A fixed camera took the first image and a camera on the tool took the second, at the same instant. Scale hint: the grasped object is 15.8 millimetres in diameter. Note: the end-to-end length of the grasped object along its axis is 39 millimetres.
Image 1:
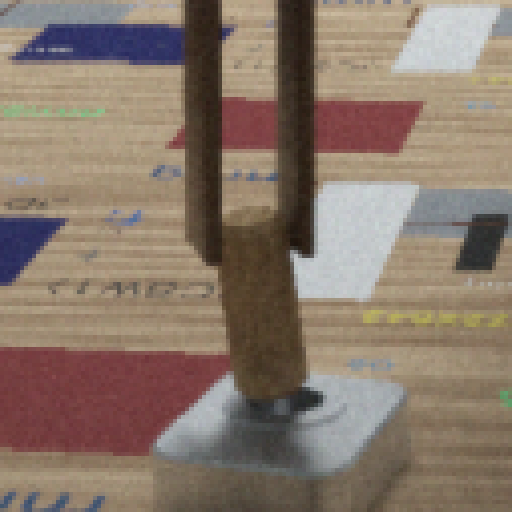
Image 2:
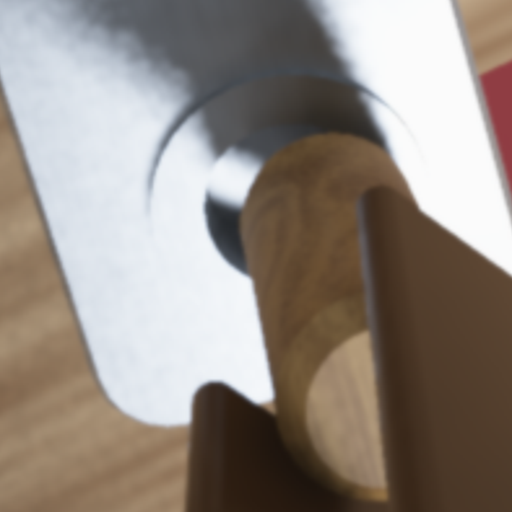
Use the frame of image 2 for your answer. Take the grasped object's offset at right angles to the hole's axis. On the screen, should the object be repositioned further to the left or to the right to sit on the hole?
It should be repositioned further to the left.
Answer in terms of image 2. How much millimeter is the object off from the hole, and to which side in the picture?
3 mm to the right
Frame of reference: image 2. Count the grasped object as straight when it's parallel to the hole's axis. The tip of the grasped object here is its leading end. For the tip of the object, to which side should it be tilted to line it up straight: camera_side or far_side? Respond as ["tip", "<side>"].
["tip", "camera_side"]
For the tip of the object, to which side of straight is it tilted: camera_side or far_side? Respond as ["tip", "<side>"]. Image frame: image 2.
["tip", "far_side"]
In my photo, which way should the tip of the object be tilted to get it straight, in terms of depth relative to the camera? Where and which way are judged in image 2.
Toward the camera
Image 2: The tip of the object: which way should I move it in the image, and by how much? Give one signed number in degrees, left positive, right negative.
-4°
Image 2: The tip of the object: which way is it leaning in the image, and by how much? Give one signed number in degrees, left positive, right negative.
4°
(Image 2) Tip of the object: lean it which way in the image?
Right
